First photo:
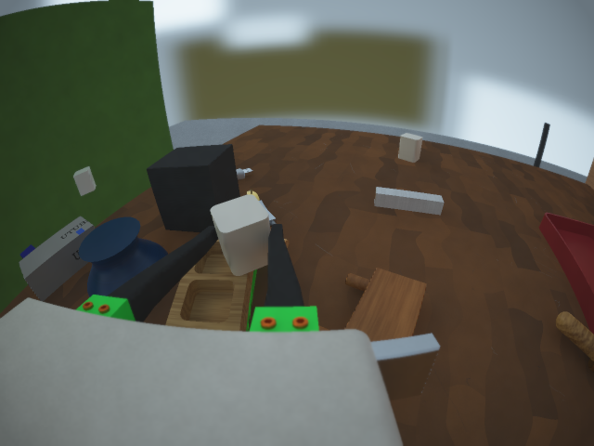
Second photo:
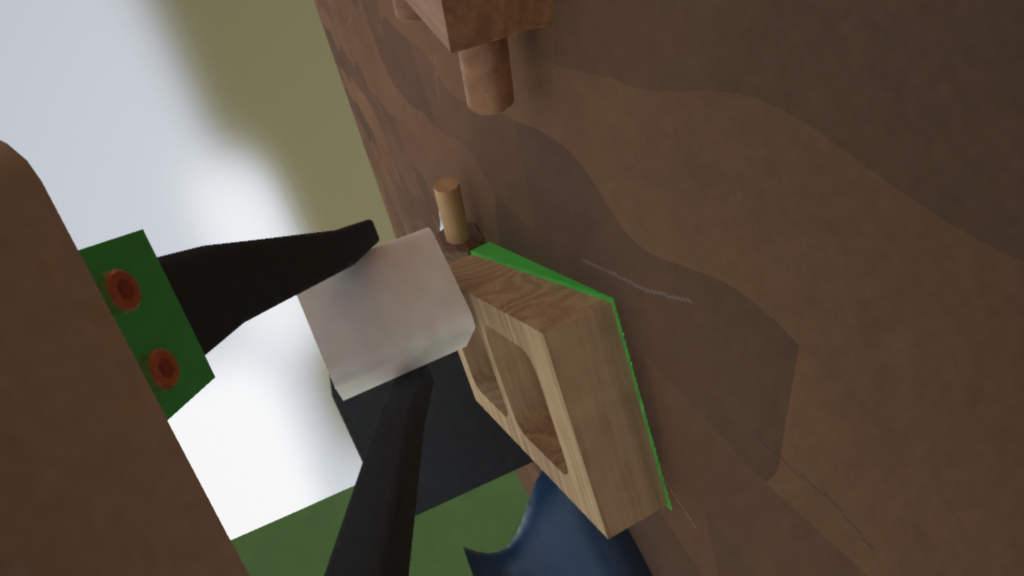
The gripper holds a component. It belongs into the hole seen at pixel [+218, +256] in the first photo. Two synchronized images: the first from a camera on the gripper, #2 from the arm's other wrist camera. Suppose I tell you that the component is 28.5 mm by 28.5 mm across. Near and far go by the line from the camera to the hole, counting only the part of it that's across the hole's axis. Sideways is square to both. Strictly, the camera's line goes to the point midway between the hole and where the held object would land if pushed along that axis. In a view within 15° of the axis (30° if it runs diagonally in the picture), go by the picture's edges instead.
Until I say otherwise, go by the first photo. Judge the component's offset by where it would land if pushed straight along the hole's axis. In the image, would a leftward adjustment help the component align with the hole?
Yes
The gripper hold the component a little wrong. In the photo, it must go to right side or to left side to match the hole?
Left side
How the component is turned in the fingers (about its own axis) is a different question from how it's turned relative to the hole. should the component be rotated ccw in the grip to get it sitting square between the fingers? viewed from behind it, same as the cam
no
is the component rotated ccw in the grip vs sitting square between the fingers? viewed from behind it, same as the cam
yes
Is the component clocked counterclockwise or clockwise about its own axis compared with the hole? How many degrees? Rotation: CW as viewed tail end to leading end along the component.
counterclockwise, 29°
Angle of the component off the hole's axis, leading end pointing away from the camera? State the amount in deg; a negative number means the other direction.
0
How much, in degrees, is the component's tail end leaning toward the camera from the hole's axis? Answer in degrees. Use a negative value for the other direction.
0
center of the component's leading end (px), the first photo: x=247, y=255
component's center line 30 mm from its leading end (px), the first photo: x=239, y=218
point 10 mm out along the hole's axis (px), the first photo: x=215, y=245
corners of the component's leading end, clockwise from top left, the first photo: x=221, y=249, x=259, y=235, x=276, y=260, x=234, y=278
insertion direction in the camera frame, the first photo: [0.03, 0.77, 0.63]
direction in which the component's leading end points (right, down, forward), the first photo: [0.03, 0.77, 0.63]
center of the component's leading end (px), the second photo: x=447, y=289
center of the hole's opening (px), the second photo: x=475, y=356
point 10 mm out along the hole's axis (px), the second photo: x=441, y=371
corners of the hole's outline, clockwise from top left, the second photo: x=443, y=296, x=474, y=317, x=511, y=422, x=475, y=387
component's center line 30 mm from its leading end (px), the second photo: x=337, y=334
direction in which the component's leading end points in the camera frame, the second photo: [0.88, -0.37, 0.28]
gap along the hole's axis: 1.1 mm
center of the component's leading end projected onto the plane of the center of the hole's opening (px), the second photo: x=451, y=288
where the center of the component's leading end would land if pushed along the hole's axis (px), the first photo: x=247, y=256
